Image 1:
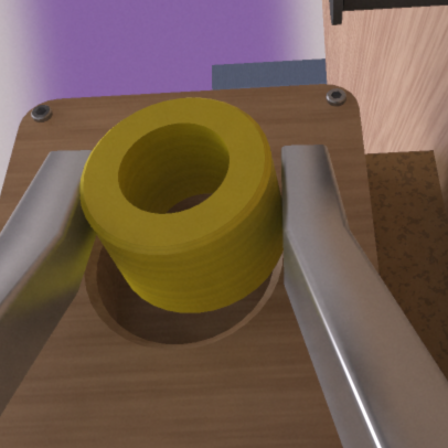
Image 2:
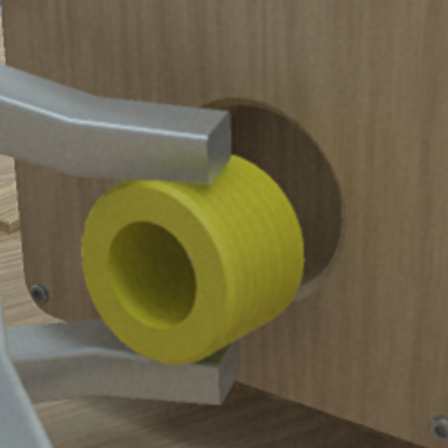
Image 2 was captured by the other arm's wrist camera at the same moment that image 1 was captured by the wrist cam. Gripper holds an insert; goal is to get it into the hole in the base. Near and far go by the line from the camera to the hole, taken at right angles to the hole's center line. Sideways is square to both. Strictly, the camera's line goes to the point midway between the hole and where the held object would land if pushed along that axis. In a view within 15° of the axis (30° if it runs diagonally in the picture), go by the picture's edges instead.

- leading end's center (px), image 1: (202, 234)
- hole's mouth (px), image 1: (184, 255)
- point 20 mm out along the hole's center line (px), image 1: (166, 203)
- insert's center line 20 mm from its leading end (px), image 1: (178, 176)
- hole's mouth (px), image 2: (248, 203)
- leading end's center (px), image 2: (224, 241)
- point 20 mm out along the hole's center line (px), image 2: (187, 236)
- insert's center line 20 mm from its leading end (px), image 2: (161, 270)
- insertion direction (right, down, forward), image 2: [0.68, -0.34, 0.65]
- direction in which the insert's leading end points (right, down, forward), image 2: [0.68, -0.27, 0.68]
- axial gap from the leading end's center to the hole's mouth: 8.2 mm
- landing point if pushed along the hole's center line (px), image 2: (248, 227)
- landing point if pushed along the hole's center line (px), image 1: (207, 254)
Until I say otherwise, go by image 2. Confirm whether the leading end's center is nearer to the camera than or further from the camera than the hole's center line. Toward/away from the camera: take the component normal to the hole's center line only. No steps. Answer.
further
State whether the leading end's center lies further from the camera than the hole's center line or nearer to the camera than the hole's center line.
further
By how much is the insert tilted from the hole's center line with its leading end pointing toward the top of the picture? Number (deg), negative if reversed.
-3
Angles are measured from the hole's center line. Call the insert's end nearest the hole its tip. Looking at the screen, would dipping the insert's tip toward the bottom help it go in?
No
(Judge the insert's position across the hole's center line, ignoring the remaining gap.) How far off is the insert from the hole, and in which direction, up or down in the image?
4.1 mm down
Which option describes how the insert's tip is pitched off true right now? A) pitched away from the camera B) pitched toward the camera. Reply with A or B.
A
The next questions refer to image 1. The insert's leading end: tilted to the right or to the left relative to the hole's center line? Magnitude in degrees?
right, 4°
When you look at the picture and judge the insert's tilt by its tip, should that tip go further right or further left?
The tip should go further left.
